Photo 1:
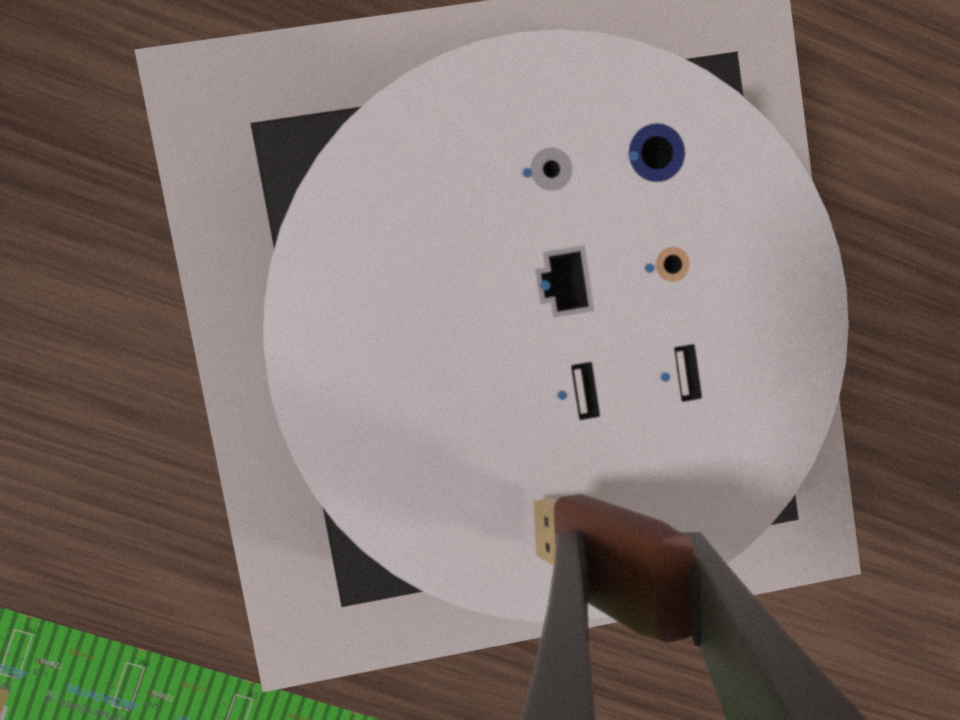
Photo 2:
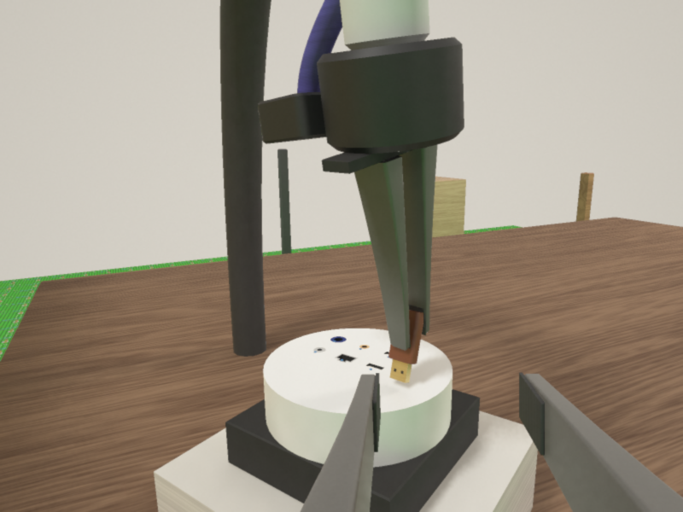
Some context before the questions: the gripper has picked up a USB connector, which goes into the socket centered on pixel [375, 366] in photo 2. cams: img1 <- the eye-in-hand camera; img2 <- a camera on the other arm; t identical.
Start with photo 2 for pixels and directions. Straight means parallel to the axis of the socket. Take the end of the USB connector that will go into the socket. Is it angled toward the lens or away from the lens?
Toward the lens

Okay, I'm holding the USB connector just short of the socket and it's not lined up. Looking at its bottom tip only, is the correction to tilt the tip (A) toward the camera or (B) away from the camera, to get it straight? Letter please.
B

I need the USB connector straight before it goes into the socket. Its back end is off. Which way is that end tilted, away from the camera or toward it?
Away from the camera.

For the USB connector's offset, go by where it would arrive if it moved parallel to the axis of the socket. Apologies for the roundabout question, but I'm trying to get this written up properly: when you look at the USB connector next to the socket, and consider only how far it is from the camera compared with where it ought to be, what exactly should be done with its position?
Move it farther from the camera

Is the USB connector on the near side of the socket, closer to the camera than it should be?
Yes

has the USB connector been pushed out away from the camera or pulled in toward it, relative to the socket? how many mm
pulled in toward the camera, 26 mm

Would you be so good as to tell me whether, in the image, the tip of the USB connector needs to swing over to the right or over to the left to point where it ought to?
It needs to swing 9° over to the right.

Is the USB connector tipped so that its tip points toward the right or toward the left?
Its tip points toward the left.

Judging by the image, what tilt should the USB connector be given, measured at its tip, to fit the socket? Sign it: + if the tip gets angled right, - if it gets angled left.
9°

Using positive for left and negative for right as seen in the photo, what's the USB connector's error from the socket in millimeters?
-15 mm

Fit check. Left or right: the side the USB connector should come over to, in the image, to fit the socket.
Left

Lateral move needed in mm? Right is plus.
-15 mm
